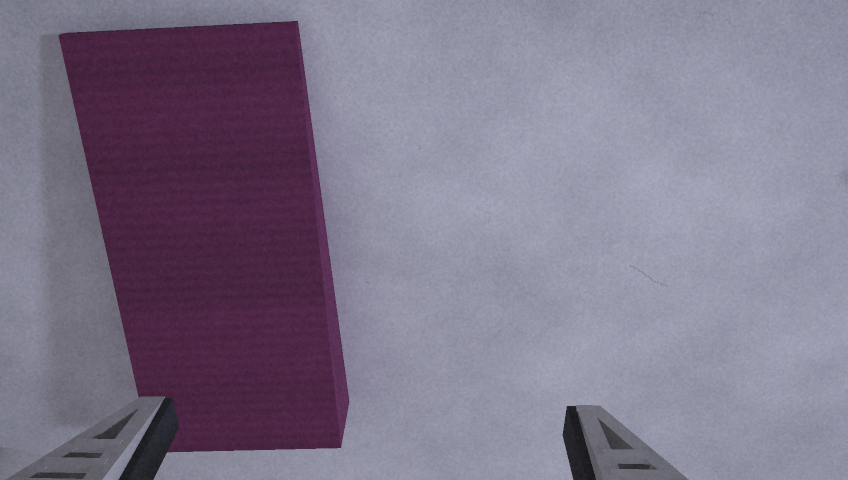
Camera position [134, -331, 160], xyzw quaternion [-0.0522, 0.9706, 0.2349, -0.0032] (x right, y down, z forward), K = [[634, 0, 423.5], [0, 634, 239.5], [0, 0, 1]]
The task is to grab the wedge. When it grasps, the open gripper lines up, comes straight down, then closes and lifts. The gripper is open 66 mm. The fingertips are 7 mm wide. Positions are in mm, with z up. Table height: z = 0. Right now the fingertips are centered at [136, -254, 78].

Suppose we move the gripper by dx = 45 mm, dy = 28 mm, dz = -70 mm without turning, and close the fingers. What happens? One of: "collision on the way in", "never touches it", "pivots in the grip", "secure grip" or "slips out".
secure grip

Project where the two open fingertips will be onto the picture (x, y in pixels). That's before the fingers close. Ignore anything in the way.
[114, 301] and [343, 305]

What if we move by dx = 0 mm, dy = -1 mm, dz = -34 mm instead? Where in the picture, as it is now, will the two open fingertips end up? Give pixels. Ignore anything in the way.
[234, 298] and [537, 303]

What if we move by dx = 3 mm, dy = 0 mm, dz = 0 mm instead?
[160, 410] and [547, 418]

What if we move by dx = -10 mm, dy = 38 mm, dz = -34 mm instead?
[281, 435] and [549, 441]

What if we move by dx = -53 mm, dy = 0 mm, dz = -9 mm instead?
[480, 402] and [837, 409]

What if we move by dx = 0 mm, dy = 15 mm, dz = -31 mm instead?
[231, 368] and [526, 373]
